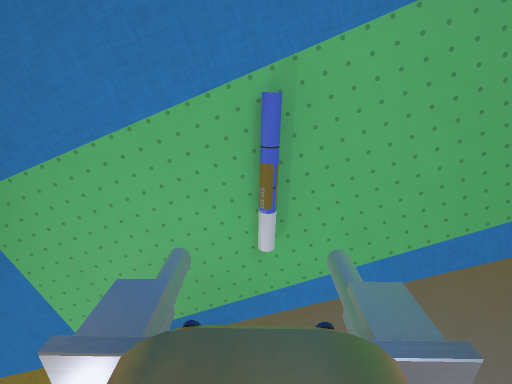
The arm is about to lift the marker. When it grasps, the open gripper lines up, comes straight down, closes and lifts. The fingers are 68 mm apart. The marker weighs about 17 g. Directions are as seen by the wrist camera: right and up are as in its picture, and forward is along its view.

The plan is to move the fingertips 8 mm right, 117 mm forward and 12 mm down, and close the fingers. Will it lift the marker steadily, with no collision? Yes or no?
Yes

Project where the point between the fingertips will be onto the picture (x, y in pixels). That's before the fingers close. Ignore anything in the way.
[265, 237]

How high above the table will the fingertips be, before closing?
4 mm

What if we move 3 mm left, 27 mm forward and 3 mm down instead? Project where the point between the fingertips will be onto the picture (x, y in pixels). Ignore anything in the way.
[253, 251]

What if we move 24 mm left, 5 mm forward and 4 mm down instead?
[213, 263]
